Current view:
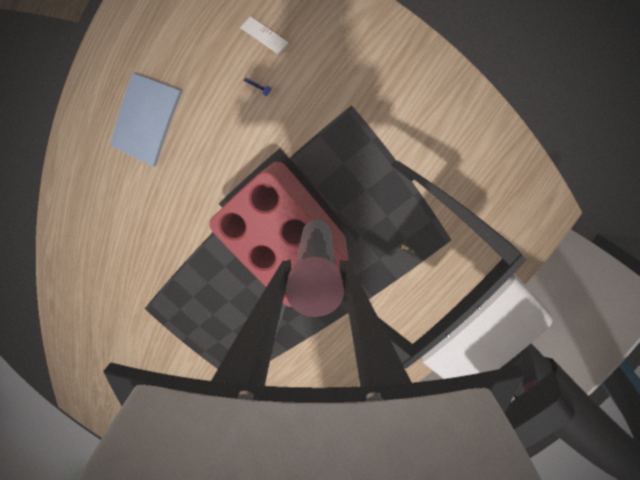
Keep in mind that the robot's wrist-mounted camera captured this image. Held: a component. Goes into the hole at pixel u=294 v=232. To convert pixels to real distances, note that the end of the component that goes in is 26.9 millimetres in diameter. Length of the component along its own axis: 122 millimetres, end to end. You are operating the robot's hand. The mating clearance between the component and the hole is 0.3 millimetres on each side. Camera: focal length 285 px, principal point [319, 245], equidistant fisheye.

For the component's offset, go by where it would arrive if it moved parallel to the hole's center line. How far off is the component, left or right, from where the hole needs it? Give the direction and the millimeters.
21 mm right
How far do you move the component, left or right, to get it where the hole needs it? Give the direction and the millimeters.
21 mm left
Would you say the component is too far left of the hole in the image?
No
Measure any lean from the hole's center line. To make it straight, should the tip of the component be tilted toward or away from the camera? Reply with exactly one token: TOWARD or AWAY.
TOWARD
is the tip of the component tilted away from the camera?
yes
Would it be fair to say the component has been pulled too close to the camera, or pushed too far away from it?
pulled
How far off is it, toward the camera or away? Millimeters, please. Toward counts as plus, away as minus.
+7 mm
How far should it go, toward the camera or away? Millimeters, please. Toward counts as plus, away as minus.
-7 mm
